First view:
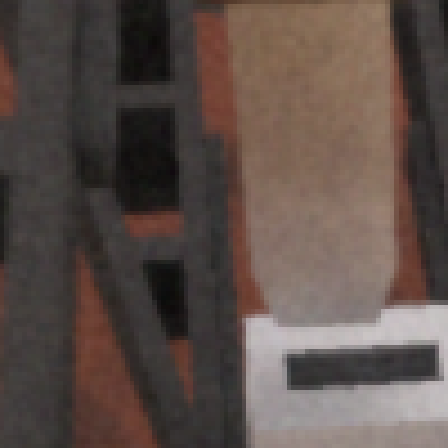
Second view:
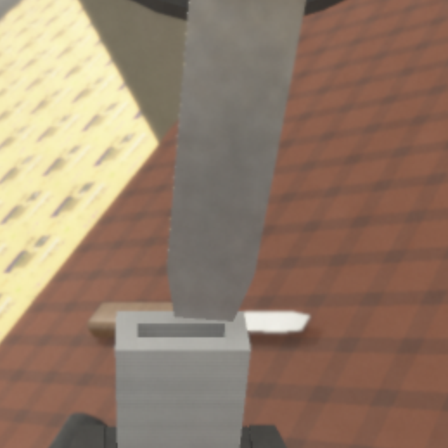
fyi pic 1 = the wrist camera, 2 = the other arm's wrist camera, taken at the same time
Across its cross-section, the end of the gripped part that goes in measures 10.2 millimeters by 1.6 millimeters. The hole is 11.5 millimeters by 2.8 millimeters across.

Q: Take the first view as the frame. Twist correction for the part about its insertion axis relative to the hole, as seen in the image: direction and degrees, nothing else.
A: counterclockwise 4°
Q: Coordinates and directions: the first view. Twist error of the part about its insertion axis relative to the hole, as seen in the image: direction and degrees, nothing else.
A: clockwise 4°
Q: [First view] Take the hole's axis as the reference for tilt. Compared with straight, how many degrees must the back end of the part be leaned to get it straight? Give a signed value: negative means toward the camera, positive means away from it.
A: -8°
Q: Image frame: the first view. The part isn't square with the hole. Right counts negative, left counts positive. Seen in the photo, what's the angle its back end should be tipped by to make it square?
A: -4°
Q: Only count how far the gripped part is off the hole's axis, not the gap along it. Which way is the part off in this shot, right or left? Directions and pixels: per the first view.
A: It's off to the left.
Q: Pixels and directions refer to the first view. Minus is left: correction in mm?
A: 2.9 mm
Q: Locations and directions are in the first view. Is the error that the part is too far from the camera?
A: Yes
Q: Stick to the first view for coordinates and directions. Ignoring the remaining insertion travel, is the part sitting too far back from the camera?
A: Yes.
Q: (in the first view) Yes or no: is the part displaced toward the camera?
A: No
